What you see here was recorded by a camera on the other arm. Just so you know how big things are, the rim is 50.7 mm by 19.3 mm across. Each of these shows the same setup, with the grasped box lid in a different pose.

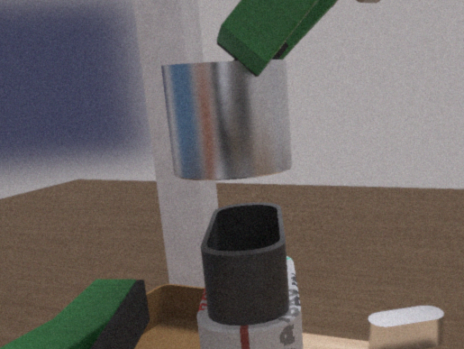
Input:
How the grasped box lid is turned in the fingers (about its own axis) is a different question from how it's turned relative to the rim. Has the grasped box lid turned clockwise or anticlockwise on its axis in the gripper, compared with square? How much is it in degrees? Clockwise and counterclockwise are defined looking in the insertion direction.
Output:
clockwise, 12 degrees
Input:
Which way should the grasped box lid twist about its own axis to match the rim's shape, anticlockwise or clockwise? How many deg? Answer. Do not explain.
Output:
0 degrees
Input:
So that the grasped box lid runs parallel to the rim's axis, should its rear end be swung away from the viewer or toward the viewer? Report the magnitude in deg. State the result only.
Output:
0 degrees

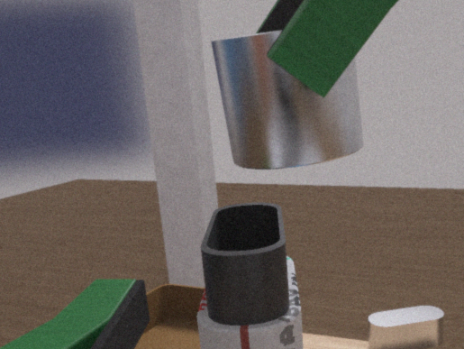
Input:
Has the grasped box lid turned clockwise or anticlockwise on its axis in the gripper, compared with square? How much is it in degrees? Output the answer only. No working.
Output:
clockwise, 6 degrees
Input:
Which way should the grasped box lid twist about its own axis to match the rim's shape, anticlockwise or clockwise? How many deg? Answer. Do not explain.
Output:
anticlockwise, 2 degrees
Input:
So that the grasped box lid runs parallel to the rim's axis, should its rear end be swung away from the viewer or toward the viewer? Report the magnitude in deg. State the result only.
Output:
away, 4 degrees
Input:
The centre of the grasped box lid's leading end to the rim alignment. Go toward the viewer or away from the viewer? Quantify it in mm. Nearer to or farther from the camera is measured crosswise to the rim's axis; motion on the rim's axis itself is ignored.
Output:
away, 13 mm

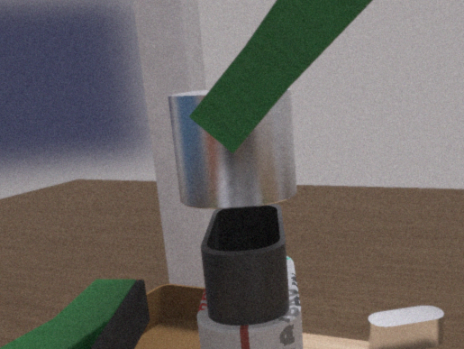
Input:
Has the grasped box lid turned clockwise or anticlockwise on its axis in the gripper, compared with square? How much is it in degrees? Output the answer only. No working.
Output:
0 degrees
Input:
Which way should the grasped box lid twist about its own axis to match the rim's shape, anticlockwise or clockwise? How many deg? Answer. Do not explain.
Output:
0 degrees
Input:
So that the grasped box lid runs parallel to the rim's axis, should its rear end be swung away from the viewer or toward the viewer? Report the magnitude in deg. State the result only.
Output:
0 degrees
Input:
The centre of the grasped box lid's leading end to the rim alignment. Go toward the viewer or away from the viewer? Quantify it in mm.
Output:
0 mm

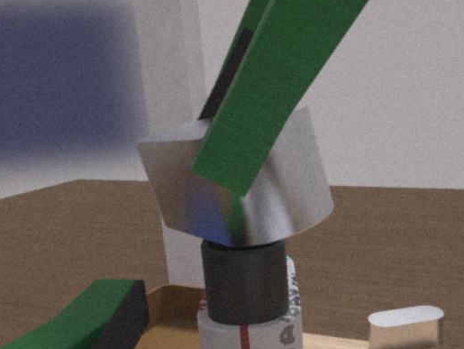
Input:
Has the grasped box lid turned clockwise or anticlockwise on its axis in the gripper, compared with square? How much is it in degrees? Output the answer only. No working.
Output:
anticlockwise, 23 degrees
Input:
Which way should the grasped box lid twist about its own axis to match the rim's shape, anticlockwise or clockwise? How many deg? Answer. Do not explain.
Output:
clockwise, 30 degrees
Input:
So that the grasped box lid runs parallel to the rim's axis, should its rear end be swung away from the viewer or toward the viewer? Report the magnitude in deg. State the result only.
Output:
away, 1 degree
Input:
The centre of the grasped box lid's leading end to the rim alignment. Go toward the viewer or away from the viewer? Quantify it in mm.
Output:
away, 9 mm

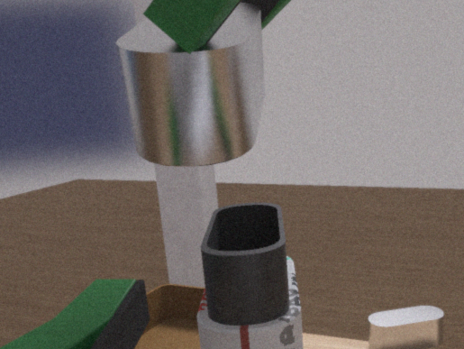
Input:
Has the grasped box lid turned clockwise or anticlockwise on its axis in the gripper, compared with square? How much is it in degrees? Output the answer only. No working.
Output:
clockwise, 5 degrees
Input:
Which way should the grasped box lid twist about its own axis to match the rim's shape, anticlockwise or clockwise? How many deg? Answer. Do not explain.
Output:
anticlockwise, 5 degrees
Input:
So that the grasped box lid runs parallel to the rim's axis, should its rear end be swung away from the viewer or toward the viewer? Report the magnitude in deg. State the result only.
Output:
away, 16 degrees
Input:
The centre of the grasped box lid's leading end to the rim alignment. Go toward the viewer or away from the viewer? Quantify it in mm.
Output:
toward, 2 mm

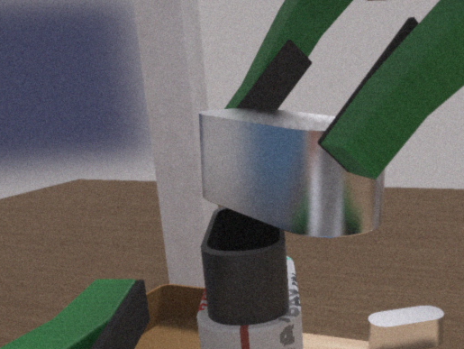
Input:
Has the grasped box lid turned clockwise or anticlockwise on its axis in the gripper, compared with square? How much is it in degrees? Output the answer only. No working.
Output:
anticlockwise, 13 degrees
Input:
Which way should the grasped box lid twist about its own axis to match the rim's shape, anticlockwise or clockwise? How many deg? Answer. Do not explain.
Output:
clockwise, 35 degrees
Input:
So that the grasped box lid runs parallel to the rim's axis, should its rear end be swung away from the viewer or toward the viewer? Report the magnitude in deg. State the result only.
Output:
away, 2 degrees

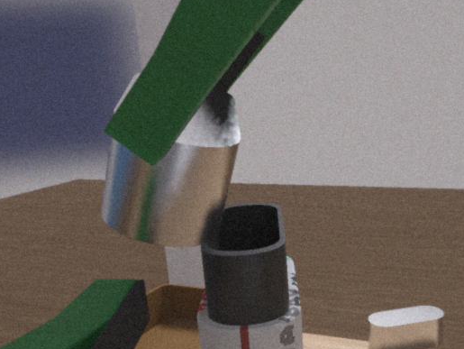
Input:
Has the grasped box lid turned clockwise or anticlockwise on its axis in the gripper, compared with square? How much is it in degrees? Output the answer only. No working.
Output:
anticlockwise, 7 degrees
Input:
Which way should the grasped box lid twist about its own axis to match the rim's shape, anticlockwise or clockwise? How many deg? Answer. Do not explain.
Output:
clockwise, 6 degrees
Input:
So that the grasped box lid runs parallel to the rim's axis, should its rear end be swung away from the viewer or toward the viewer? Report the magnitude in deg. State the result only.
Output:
away, 13 degrees
